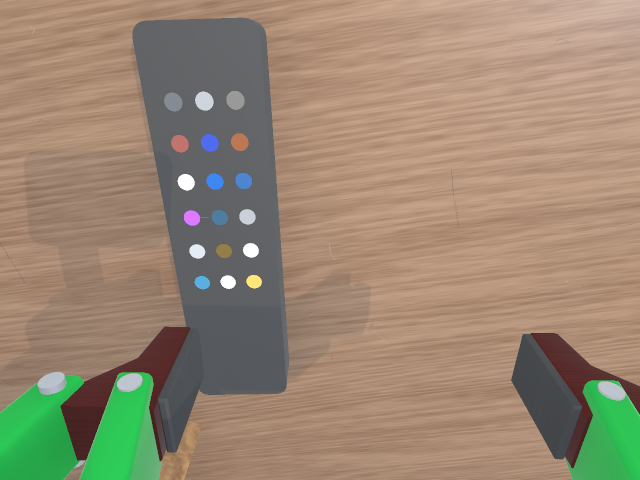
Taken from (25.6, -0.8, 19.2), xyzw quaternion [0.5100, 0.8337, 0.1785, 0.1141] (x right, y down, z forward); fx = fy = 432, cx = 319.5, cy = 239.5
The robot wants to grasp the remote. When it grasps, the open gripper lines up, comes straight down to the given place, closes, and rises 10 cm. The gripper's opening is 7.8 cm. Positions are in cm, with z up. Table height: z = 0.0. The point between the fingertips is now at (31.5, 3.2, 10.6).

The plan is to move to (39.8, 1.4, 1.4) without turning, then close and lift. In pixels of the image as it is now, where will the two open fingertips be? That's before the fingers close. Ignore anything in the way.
(156, 337) and (311, 340)

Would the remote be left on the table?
No

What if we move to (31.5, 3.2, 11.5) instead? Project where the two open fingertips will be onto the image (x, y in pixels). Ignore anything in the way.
(191, 377) and (532, 383)

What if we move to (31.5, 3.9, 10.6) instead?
(228, 361) and (538, 366)

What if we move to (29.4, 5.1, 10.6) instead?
(307, 319) and (634, 325)
